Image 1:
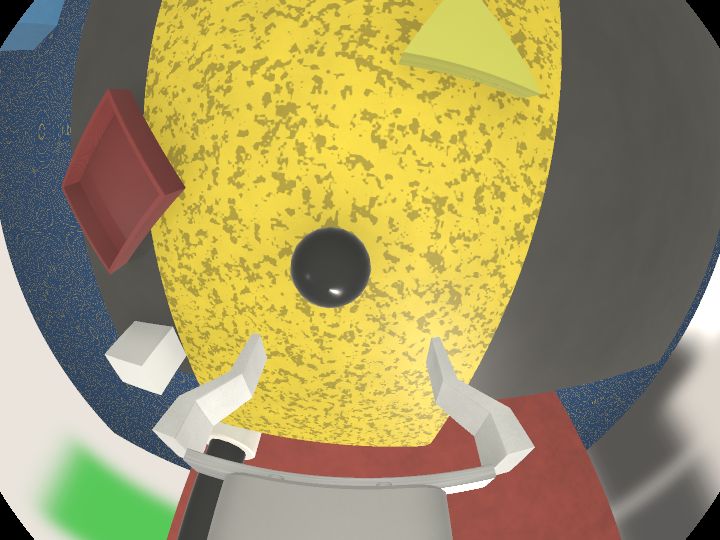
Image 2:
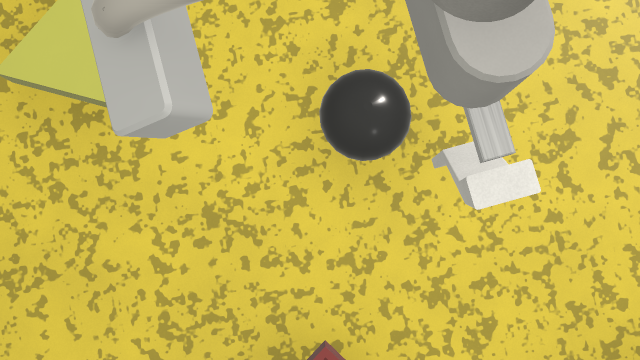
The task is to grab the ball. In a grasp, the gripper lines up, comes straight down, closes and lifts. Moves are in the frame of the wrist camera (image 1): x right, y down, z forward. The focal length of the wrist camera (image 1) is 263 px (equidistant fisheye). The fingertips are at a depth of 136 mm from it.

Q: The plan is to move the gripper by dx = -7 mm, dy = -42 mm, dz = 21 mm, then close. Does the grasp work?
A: Yes.

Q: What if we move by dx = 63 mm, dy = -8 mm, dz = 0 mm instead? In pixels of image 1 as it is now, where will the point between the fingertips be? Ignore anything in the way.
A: [458, 333]

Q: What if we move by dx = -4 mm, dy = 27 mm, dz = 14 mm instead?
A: [339, 385]

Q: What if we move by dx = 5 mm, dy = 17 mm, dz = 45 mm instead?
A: [355, 354]

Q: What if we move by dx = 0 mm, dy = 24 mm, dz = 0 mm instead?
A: [344, 391]

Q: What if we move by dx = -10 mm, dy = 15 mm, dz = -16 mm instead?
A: [322, 389]

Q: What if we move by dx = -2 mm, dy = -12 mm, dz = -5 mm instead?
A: [339, 332]

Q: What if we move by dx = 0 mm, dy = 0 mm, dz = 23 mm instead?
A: [346, 340]

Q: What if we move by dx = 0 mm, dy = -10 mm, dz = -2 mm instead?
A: [343, 333]
